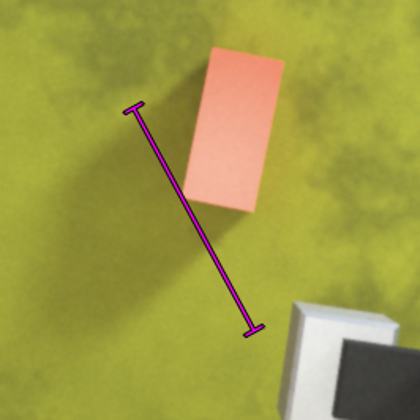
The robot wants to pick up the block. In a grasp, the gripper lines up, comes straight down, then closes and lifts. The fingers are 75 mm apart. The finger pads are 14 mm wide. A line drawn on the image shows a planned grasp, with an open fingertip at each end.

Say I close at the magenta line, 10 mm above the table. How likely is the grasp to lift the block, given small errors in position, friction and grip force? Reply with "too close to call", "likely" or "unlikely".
unlikely
